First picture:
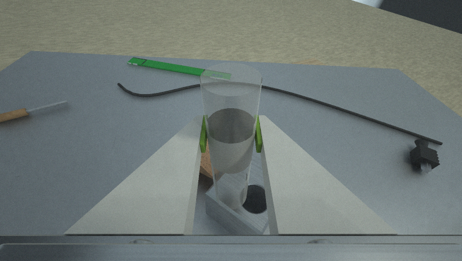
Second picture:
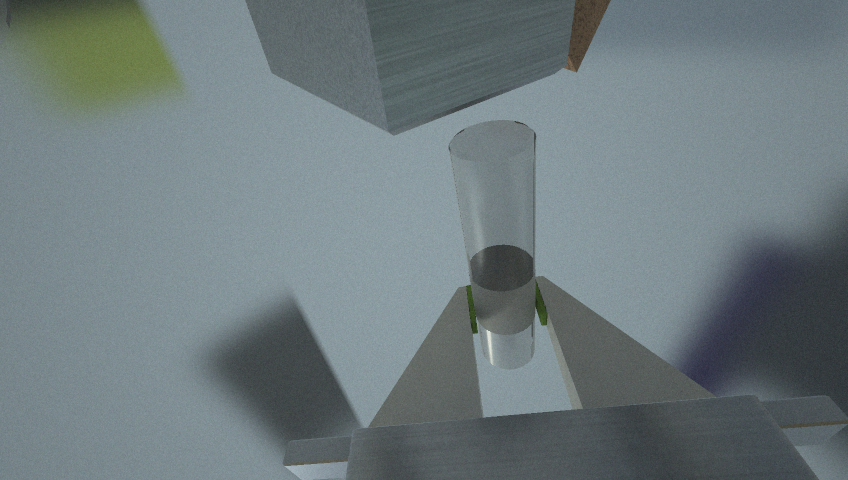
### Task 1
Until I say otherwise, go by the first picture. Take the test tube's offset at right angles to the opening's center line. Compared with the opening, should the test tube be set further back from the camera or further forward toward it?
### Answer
Further back
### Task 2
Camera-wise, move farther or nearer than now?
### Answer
Farther
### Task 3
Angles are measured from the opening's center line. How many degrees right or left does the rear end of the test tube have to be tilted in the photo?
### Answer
5° right.
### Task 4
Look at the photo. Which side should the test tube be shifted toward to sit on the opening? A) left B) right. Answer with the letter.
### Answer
B
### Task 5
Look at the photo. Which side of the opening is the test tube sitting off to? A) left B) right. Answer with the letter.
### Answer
A
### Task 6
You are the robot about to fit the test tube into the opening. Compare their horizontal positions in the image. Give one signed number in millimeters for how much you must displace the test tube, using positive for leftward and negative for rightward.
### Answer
-16 mm
